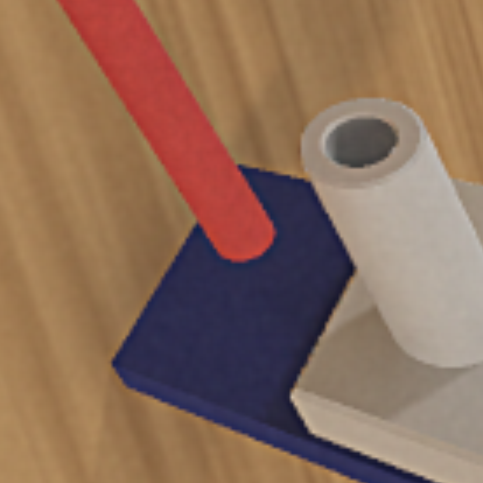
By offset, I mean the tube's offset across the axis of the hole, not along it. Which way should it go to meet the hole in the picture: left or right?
Right
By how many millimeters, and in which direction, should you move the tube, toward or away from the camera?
7 mm away from the camera
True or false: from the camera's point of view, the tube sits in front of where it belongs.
True
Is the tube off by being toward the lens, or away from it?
Toward the lens, 7 mm.
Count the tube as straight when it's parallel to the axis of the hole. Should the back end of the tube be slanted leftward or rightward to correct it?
It should be slanted rightward.
